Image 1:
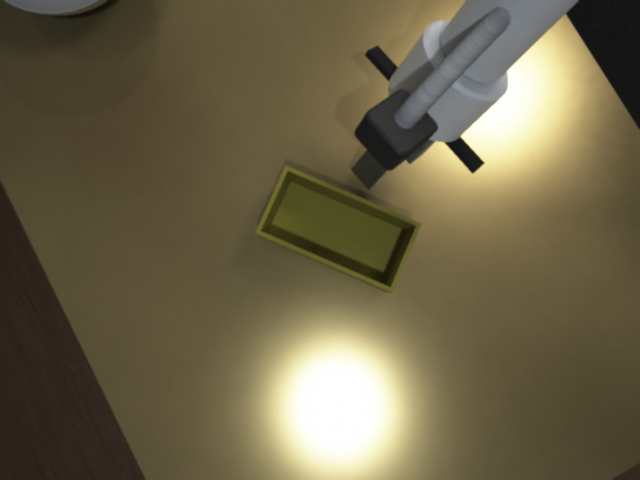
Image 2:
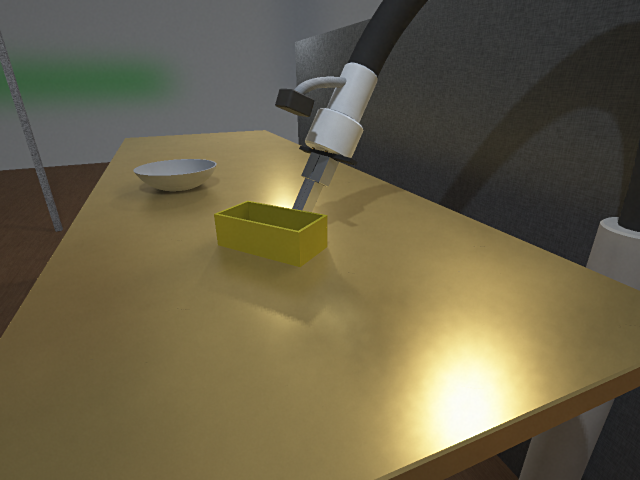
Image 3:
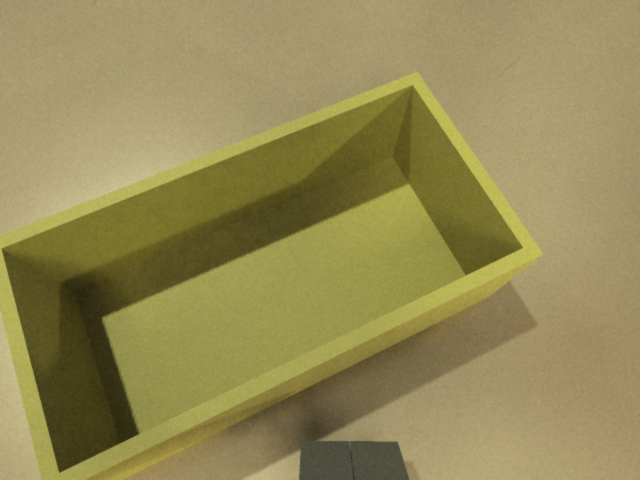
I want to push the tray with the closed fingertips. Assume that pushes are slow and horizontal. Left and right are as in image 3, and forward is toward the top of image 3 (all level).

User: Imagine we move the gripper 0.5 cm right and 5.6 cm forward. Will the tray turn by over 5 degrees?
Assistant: Yes

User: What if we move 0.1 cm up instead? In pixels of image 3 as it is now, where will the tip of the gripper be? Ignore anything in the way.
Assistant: (349, 469)

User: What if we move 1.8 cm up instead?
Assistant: (352, 473)
